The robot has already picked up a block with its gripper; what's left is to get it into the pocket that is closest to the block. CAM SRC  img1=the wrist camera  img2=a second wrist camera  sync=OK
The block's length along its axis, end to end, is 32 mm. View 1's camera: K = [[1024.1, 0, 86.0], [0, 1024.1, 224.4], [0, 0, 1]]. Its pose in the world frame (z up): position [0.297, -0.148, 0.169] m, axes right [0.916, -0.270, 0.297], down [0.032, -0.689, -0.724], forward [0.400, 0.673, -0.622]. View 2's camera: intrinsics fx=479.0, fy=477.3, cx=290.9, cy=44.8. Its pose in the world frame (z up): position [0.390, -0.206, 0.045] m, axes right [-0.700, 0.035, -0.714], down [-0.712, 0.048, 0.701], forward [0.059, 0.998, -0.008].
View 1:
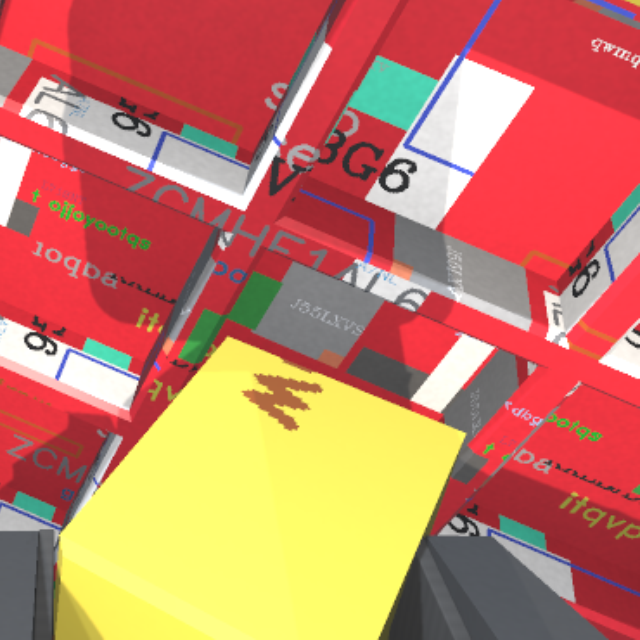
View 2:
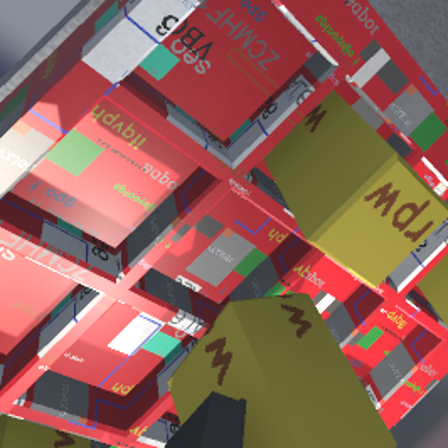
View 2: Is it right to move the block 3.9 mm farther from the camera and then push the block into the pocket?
Not yet. That move goes the wrong way. Swing the block's back end 8 deg left and 16 deg closer to the camera, pivoting on its leading end. Twist it 16 deg clockwise, as seen from its back end. Shift the block 3.9 mm closer to the camera. Then guide it straight in.
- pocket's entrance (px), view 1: x=335, y=403
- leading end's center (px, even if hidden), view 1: x=320, y=467
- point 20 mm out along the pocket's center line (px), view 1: x=321, y=548
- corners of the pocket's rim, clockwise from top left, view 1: x=265, y=254, x=539, y=371, x=395, y=530, x=163, y=431
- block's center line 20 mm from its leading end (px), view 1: x=238, y=605
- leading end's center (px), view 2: x=239, y=331
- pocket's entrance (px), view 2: x=229, y=267
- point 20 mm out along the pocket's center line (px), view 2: x=252, y=342
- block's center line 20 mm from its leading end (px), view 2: x=285, y=433
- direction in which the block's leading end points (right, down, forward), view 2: [-0.50, -0.53, 0.69]
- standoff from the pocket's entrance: 13.6 mm
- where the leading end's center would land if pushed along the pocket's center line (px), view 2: x=225, y=282
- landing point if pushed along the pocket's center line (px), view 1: x=330, y=375
